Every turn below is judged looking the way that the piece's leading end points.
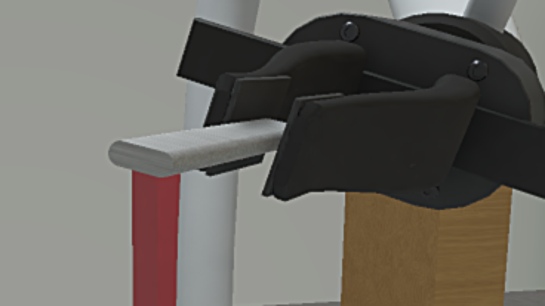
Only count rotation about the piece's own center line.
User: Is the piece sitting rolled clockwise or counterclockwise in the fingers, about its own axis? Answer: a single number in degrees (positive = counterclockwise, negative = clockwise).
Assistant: -5

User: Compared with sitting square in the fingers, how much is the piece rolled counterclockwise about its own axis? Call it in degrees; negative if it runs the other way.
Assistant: -5
